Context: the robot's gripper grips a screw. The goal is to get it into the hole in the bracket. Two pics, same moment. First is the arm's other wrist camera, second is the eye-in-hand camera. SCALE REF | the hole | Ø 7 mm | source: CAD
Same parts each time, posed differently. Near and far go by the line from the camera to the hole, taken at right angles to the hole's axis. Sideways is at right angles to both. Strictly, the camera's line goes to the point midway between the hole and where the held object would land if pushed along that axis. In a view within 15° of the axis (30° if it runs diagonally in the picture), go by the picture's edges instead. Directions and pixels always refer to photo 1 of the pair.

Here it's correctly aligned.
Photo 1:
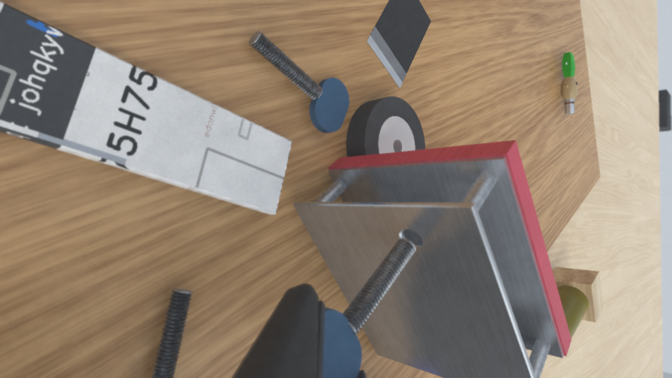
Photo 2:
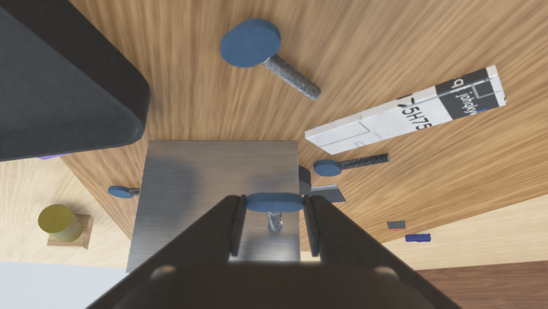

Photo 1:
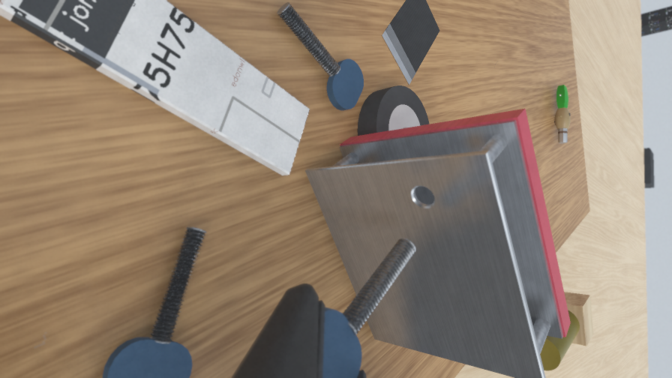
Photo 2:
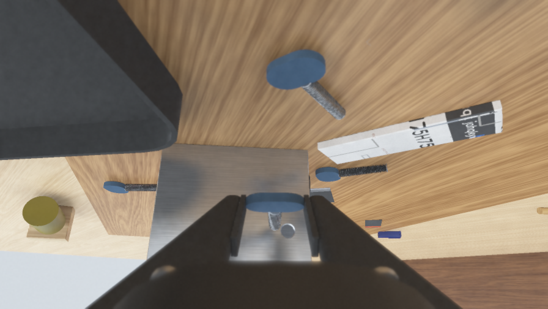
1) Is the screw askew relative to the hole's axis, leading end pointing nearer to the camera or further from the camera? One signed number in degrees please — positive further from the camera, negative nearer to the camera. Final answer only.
-6
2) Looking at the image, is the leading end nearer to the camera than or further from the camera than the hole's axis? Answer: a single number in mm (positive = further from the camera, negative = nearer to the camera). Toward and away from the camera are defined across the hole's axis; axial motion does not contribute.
6.0
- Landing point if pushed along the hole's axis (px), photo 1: (428, 221)

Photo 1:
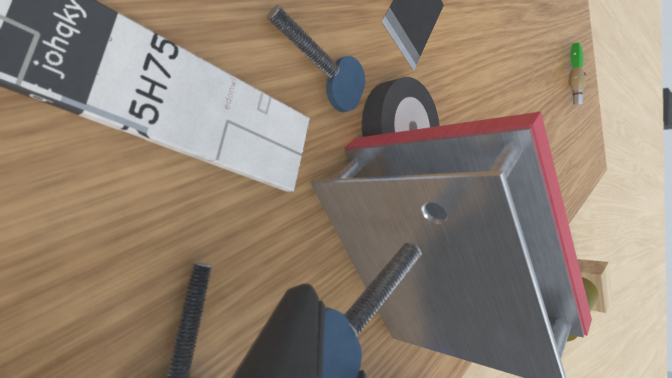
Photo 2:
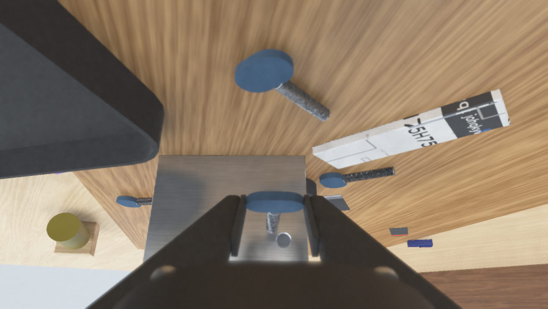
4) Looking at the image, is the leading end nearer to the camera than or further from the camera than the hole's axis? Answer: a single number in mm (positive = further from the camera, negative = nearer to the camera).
7.3
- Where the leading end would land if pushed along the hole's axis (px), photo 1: (428, 228)

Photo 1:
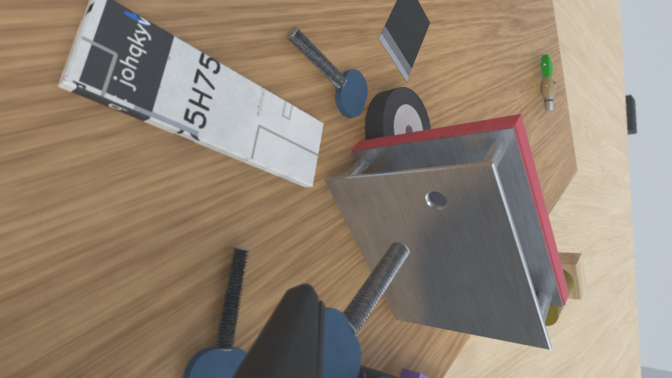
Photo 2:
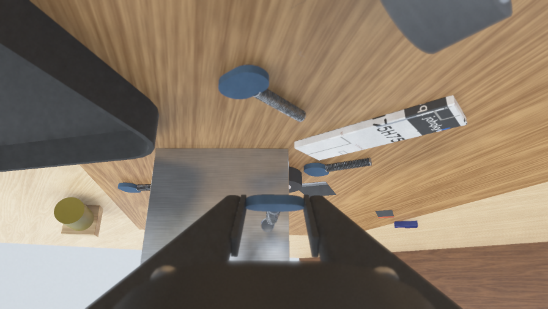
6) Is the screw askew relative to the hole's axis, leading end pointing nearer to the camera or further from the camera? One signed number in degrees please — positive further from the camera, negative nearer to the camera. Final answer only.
2
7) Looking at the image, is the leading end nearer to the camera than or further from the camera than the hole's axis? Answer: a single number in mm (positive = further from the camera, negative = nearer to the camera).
-2.8
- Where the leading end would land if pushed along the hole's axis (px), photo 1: (437, 194)

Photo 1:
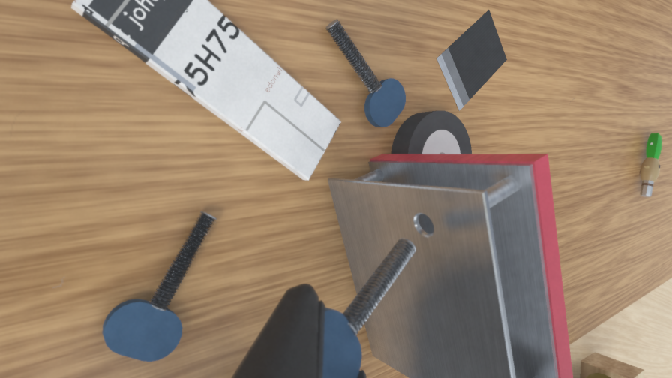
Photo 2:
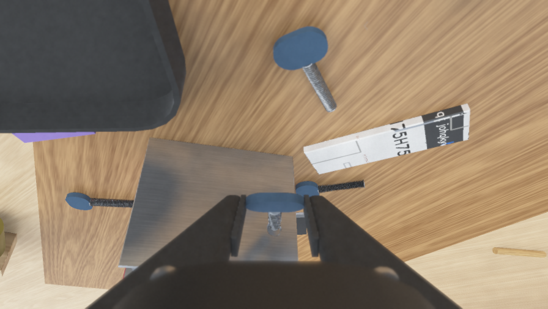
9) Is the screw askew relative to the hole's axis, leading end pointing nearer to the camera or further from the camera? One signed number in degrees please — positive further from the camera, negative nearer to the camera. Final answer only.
2
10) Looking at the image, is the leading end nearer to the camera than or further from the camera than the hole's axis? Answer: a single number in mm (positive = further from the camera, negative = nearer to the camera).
-0.3
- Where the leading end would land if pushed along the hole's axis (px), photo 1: (428, 232)

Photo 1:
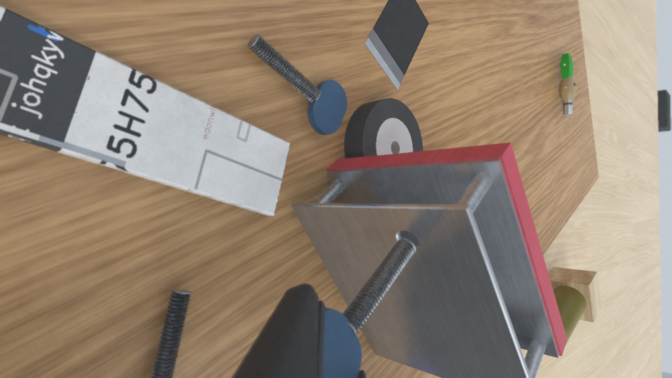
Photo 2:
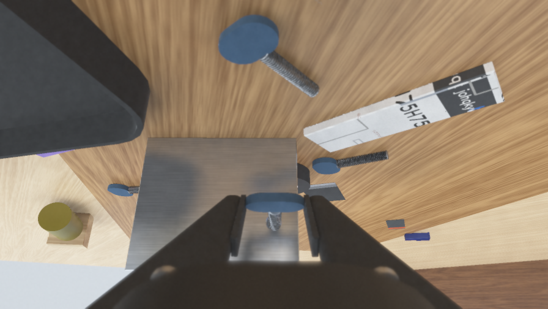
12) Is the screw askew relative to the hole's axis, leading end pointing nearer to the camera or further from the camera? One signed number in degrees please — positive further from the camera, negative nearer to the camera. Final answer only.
0
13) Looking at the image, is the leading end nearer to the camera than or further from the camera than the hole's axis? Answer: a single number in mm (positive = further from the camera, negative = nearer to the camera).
-1.6
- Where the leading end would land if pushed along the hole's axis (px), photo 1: (411, 239)
